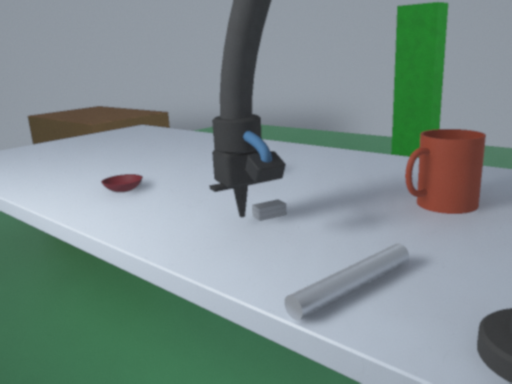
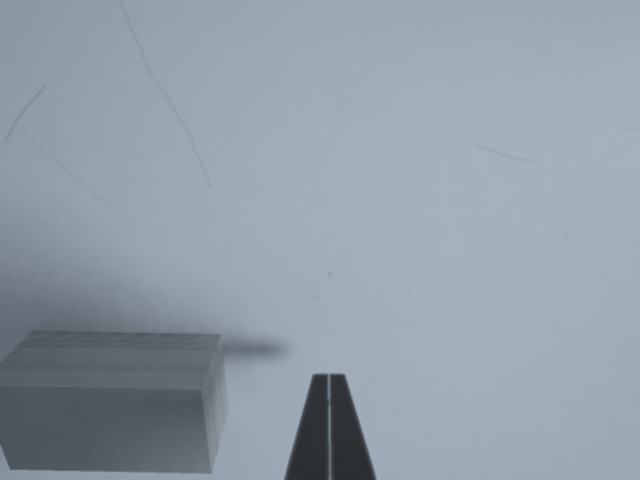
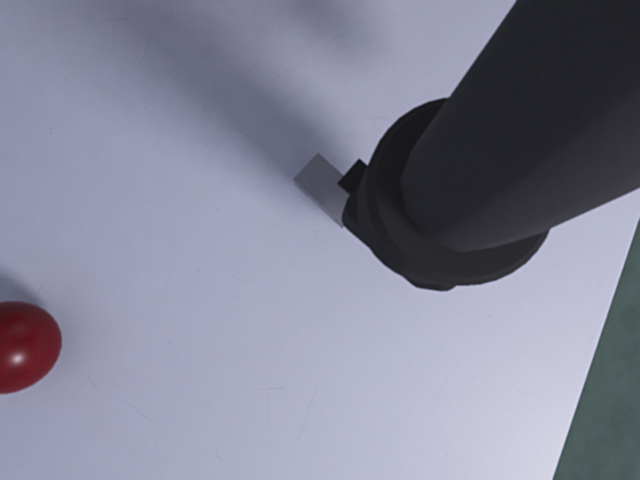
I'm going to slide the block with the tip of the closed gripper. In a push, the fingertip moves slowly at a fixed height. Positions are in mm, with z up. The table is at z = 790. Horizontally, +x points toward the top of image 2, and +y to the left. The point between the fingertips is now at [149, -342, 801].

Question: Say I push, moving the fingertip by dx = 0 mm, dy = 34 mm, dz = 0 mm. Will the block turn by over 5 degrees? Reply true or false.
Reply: true

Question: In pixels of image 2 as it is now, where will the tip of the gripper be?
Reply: [178, 379]

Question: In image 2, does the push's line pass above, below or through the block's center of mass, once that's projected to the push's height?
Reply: Above it

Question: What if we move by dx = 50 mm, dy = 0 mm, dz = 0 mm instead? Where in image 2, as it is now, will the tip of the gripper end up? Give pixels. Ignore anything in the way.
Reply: [331, 163]

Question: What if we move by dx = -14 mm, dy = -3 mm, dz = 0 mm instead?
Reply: [339, 426]

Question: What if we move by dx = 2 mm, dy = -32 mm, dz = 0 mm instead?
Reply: [469, 375]
